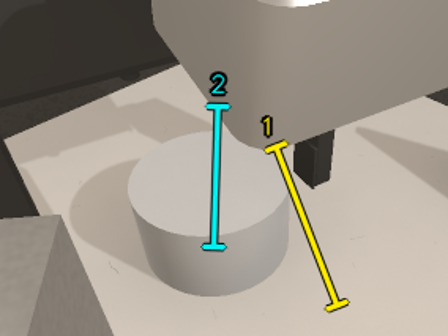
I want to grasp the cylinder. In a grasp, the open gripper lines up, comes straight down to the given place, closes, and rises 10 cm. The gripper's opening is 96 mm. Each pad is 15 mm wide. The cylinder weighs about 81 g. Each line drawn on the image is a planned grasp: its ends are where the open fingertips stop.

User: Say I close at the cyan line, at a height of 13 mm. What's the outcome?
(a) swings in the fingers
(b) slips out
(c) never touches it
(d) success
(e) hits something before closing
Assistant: e
